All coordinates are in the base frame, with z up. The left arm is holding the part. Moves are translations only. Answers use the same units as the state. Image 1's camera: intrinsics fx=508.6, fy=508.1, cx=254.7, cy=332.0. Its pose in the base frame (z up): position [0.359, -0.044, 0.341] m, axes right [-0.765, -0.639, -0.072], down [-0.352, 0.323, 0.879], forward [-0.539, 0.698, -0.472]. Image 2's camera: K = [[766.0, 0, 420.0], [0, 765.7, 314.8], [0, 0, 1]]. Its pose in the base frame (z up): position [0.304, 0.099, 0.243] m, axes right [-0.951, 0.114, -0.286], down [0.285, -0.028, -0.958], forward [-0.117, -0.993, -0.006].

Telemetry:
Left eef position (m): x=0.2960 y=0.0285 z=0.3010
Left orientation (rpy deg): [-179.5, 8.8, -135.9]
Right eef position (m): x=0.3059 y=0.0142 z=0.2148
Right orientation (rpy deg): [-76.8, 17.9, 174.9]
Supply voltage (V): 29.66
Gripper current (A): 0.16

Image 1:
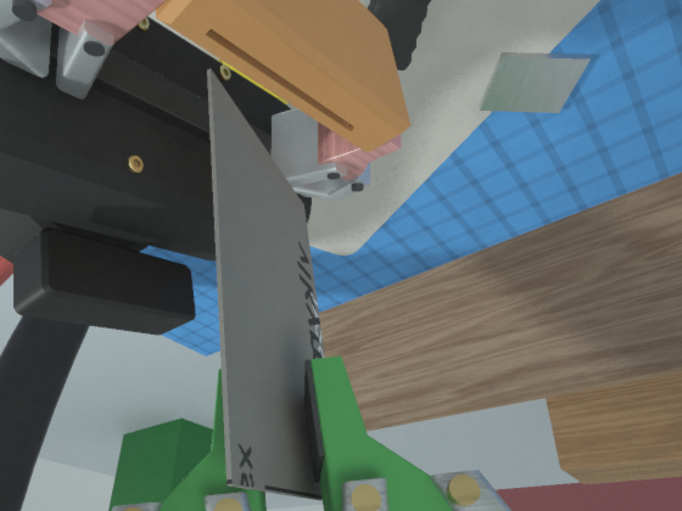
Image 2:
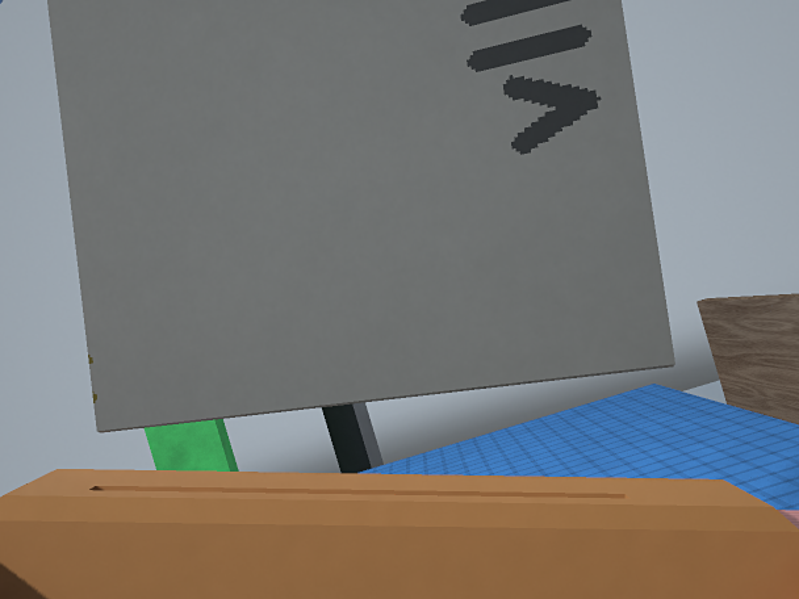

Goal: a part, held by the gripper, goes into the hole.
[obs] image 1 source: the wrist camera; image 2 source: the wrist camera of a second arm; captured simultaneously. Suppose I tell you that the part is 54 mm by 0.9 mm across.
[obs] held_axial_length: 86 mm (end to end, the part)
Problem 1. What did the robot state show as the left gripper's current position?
x=0.2960 y=0.0285 z=0.3010
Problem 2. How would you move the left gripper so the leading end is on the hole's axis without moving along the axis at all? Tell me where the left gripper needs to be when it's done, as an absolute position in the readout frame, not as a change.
x=0.2945 y=0.0171 z=0.3011
